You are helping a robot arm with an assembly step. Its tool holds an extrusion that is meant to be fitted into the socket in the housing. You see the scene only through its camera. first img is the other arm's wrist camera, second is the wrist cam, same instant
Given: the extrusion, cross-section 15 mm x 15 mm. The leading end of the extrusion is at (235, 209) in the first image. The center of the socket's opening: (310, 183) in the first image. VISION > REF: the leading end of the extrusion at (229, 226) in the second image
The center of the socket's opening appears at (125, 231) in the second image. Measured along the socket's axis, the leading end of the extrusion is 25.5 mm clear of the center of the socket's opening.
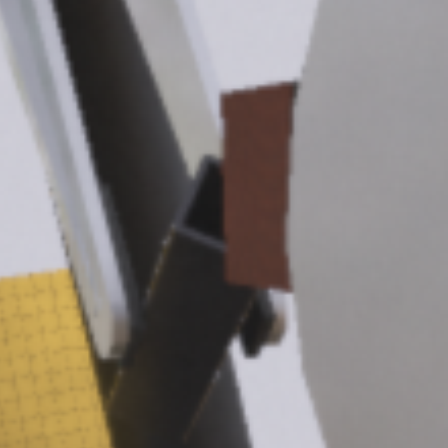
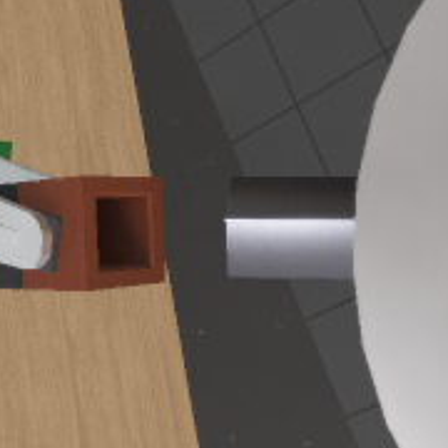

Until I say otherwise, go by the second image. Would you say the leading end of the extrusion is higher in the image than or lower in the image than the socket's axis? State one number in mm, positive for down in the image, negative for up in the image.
-0.2
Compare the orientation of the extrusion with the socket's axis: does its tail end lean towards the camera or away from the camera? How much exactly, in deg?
35 degrees away
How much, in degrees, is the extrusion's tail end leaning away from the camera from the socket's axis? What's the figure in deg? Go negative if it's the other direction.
35
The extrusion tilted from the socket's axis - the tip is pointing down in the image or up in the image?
up
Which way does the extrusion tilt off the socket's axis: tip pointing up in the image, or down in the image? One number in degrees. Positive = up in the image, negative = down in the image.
3
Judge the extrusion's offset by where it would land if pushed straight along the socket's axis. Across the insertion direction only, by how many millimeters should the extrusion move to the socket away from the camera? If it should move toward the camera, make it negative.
-3.7 mm
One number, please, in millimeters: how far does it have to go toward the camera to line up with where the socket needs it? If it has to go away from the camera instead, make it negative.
+3.7 mm
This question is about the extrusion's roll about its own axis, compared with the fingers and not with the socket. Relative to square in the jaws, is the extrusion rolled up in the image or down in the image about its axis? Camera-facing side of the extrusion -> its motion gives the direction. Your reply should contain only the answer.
down
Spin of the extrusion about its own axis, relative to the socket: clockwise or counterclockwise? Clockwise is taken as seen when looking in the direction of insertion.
counterclockwise
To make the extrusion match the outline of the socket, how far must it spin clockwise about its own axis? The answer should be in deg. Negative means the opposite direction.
32
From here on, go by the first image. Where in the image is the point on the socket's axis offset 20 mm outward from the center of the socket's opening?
(250, 183)
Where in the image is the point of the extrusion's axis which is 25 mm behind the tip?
(199, 296)
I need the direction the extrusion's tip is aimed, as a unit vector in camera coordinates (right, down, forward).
[0.14, -0.55, -0.82]
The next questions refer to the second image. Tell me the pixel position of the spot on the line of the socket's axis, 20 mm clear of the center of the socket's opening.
(196, 229)
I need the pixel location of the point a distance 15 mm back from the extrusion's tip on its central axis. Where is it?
(306, 227)
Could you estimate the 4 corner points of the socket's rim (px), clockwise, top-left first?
(97, 195), (149, 195), (152, 265), (100, 270)
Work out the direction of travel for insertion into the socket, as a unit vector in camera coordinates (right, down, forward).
[-0.75, 0.01, 0.66]
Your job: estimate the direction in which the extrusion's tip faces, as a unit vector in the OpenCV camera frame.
[-0.99, -0.02, 0.11]
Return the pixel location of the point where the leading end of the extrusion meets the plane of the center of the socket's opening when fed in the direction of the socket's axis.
(138, 230)
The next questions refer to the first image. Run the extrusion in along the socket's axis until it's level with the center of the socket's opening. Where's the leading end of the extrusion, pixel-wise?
(310, 213)
